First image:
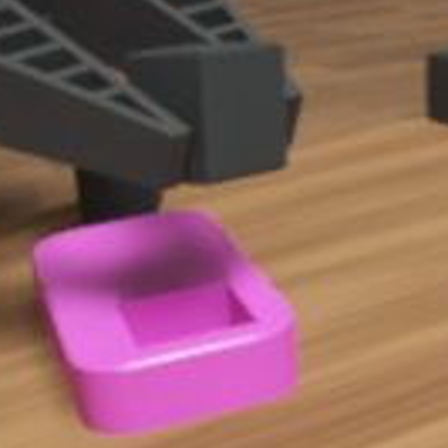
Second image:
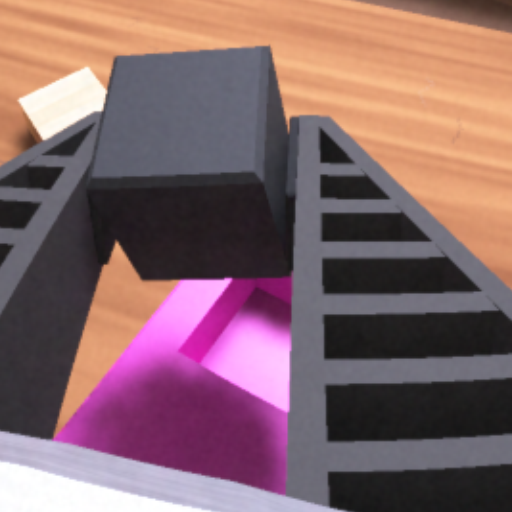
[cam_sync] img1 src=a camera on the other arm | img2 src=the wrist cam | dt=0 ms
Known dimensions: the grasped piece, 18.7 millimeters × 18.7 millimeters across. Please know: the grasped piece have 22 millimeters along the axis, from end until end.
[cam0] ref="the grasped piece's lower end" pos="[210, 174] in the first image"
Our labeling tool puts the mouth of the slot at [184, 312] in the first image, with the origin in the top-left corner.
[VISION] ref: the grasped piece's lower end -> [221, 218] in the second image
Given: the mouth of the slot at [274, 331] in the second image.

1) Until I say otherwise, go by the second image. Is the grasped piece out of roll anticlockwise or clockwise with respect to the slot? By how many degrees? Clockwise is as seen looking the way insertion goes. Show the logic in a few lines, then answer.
Across its lower end, its midline runs from [157, 220] to [286, 215]
Matched to the slot, that would run from [169, 193] to [277, 244]
So it's rolled about 29° anticlockwise
=> anticlockwise, 29°
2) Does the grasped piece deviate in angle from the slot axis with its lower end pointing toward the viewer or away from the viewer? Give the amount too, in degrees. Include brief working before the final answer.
Lower end at [221, 218]
20 mm back along its center line: [184, 123]
If it were straight, that would be at [207, 111]
The difference has a component of 8.4 px toward the viewer
At about 6.61 px/mm, that's 8.4 / 6.61 = 1.3 mm
Its tail end leans asin(1.3 / 20) = 4° that way, so its lower end points away from the viewer
=> away, 4°
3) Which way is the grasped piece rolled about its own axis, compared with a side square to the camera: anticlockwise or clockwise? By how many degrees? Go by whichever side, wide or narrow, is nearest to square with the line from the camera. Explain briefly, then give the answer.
Across its lower end, its midline runs from [157, 220] to [286, 215]
Square to the camera, that would run from [159, 241] to [282, 194]
So it's rolled about 22° clockwise
=> clockwise, 22°
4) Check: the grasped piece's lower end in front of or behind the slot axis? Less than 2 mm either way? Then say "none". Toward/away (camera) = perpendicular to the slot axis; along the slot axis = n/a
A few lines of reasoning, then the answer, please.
The second image: lower end at [221, 218], slot at [274, 331]
The first image: lower end at [210, 174], slot at [184, 312]
Let g be the gap along the axis, d the offset away from the second image's camera, and s the offset to the right in the second image
s ≈ -5.7 mm
In the second image it looks 15.0 mm out along the axis: 0.46 g + 0.89 d + 0.05 s = 15.0
In the first image it looks 23.1 mm out along the axis: 0.92 g - 0.26 d - 0.29 s = 23.1
Solving: g = 24.6 mm, d = 4.5 mm
=> behind
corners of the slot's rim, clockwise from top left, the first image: [115, 305], [226, 281], [258, 321], [138, 348]
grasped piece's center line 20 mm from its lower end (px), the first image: [204, 60]
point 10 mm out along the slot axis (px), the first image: [178, 261]
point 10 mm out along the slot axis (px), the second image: [272, 298]
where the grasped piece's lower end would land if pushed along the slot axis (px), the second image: [234, 310]
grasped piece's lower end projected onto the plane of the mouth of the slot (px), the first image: [223, 304]
